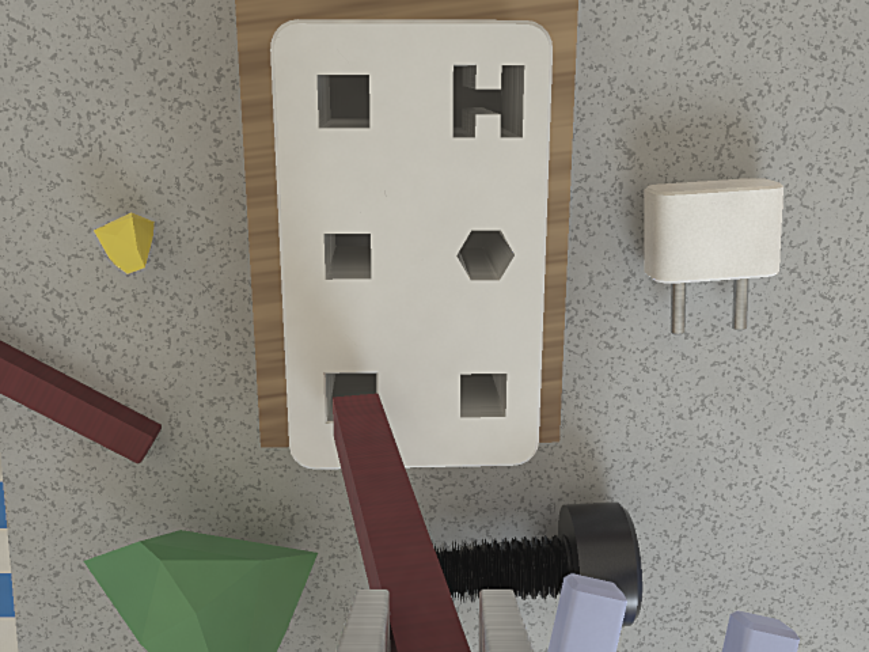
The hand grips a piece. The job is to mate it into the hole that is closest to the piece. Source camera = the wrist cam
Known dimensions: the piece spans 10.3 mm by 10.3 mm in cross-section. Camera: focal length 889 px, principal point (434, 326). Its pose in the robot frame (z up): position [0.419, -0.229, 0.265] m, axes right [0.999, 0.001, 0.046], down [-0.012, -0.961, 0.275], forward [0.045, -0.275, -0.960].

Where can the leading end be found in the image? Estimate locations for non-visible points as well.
(355, 414)
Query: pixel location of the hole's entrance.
(351, 397)
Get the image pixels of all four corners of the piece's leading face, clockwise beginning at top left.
(335, 398), (374, 394), (375, 429), (336, 433)
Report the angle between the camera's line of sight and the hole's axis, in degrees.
20.7 degrees
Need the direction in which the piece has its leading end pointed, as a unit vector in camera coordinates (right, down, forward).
[-0.22, -0.39, 0.89]
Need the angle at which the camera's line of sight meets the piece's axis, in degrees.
29.8 degrees
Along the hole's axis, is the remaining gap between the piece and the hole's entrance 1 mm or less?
no
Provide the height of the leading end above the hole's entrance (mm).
5.0 mm
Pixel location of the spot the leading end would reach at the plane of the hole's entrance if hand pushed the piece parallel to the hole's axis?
(356, 406)
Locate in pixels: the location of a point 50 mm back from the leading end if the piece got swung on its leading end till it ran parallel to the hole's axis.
(344, 521)
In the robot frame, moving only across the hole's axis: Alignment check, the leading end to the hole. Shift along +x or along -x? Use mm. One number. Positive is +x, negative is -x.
-1.0
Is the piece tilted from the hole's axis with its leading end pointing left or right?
left
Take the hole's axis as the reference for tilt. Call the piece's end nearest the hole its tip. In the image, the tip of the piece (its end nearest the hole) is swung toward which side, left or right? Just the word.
left
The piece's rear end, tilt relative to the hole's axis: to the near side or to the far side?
far side
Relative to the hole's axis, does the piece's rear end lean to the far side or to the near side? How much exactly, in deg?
far side, 6.1 degrees
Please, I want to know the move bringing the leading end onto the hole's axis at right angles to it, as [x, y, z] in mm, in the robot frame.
[-1.0, 2.1, 0.0]
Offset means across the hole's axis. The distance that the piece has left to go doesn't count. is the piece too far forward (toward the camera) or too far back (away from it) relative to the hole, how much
too far back, 1.9 mm
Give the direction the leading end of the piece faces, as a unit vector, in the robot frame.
[-0.18, 0.13, -0.98]
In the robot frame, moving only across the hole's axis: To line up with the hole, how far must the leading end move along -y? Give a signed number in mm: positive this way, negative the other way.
-2.1
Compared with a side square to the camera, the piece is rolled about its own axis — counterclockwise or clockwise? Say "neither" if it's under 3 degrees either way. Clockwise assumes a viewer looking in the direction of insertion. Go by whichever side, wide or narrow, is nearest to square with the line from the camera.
clockwise
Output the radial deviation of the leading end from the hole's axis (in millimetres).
2.3 mm
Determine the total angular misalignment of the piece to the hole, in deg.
12.6 degrees
